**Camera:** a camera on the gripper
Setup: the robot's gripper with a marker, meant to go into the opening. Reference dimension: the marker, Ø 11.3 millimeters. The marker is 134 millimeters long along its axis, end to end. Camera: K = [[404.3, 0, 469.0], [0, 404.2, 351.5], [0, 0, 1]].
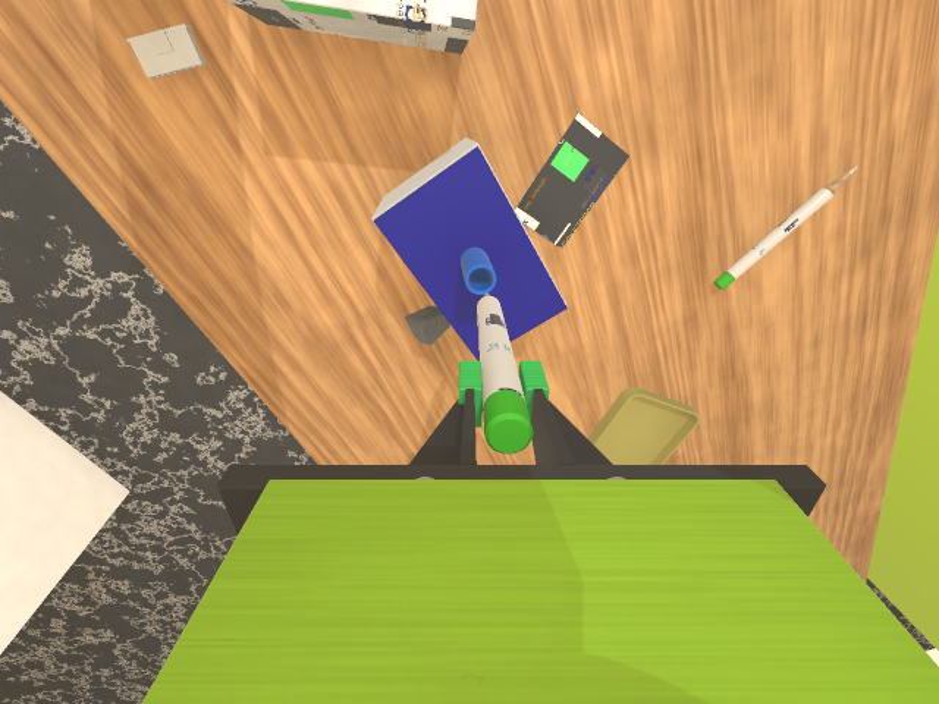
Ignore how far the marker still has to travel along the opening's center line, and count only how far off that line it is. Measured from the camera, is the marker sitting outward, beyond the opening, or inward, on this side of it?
Outward

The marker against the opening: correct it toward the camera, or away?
toward the camera

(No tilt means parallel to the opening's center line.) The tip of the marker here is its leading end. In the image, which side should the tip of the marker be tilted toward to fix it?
Left

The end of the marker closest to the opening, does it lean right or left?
It leans right.

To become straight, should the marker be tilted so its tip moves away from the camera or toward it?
It should be tilted so its tip moves toward the camera.

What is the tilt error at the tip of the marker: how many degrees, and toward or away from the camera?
9° away from the camera
